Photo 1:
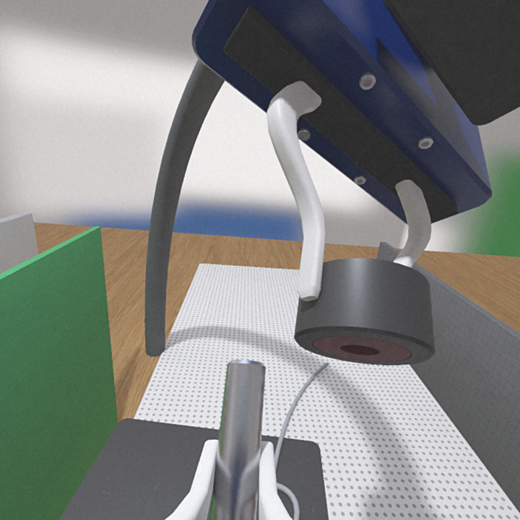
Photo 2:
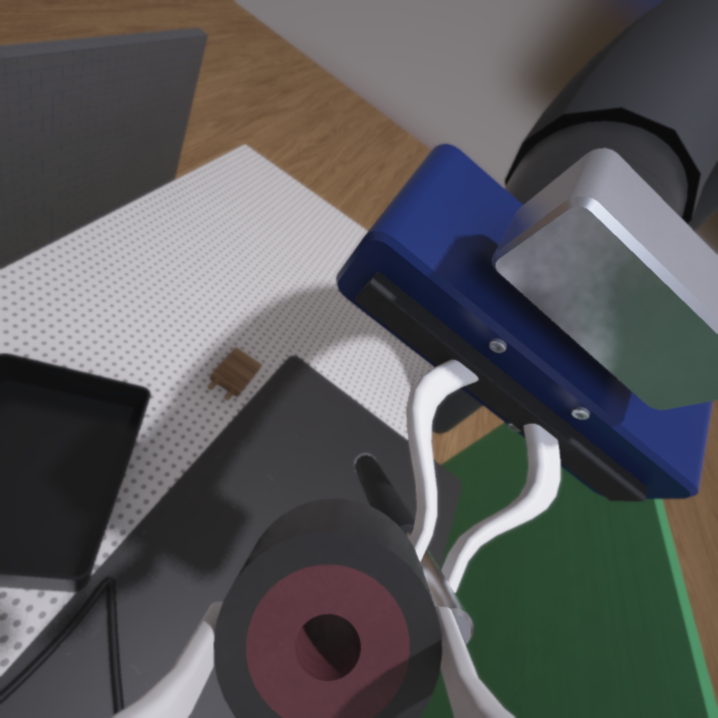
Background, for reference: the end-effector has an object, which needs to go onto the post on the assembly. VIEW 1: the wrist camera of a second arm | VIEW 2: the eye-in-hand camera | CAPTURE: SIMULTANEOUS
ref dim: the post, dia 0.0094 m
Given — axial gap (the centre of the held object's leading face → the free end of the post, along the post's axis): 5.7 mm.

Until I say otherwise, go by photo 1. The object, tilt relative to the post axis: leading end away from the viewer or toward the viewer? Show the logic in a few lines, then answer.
Leading end at [359, 350]
10 mm back along its center line: [360, 313]
If it were straight, that would be at [357, 312]
The difference has a component of 0.7 px away from the viewer
At about 1.14 px/mm, that's 0.7 / 1.14 = 0.6 mm
Its rear end leans asin(0.6 / 10) = 3° that way, so its leading end points toward the viewer
Final answer: Toward

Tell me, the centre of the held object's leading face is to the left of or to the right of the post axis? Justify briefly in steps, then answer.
Leading end at [359, 350], post at [246, 361]
Gap along the axis ≈ 5.7 mm
Pushed straight on, it lands at [360, 373]
Its miss has a component of 114.2 px to the right
Scale that way ≈ 4.09 px/mm
Offset = 114.2 / 4.09 = 27.9 mm
Final answer: Right

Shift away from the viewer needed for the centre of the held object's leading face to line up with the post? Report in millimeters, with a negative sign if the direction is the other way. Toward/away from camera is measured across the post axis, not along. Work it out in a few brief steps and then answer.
Photo 1: leading end at [359, 350], post at [246, 361]
Photo 2: leading end at [334, 587], post at [453, 632]
Let g be the gap along the axis, d the offset away from photo 1's camera, and s the offset to the right in photo 1
s ≈ 27.9 mm
In photo 1 it looks 5.3 mm out along the axis: 0.99 g - 0.11 d + 0.02 s = 5.3
In photo 2 it looks -16.2 mm across the axis (right is positive): -0.96 d - 0.3 s = -16.2
Solving: g = 5.7 mm, d = 8.2 mm
Final answer: -8.2

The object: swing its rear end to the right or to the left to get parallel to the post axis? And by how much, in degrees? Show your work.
Leading end at [359, 350]
10 mm back along its center line: [360, 313]
If it were straight, that would be at [357, 312]
The difference has a component of 3.4 px to the right
At about 3.78 px/mm, that's 3.4 / 3.78 = 0.9 mm
Its rear end leans asin(0.9 / 10) = 5° that way, so its leading end points to the left
Final answer: Left, 5°
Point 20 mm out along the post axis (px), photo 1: [253, 284]
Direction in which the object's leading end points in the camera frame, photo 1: [-0.17, 0.87, -0.45]
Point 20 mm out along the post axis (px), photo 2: [493, 708]
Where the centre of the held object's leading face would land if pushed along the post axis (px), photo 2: [332, 573]

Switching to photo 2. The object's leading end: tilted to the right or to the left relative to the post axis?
Right

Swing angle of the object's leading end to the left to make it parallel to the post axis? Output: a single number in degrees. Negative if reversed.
5
